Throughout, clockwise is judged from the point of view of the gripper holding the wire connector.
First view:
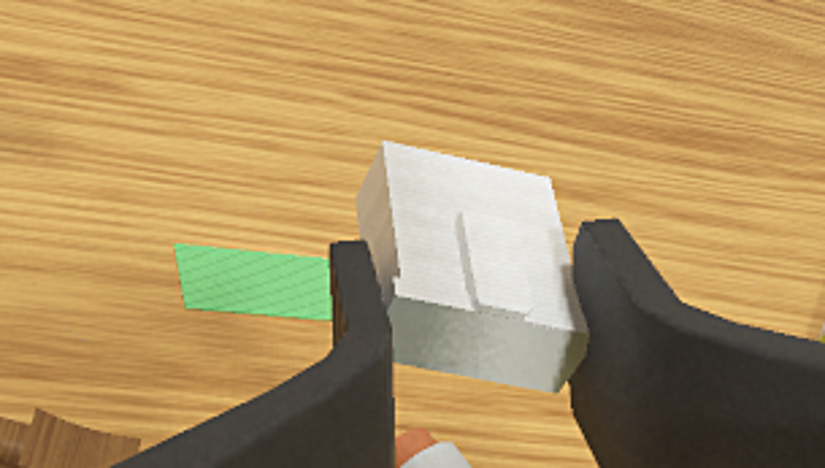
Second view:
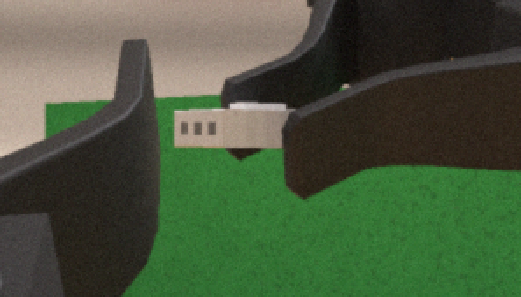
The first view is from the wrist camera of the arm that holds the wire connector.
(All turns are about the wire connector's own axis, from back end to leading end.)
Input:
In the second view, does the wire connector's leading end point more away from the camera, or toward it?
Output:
toward
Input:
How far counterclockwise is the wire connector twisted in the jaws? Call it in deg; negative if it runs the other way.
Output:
-20
